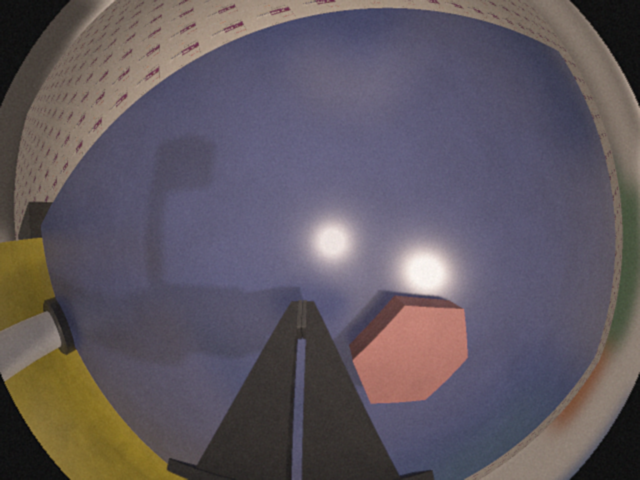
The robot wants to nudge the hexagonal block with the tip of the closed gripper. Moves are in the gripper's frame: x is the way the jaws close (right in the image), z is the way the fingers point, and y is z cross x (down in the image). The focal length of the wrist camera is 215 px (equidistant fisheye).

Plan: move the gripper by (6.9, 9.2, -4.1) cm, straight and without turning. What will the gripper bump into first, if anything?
The hexagonal block

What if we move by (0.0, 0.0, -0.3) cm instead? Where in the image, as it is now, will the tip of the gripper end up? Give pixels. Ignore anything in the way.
(303, 310)

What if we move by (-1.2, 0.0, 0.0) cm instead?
(283, 306)
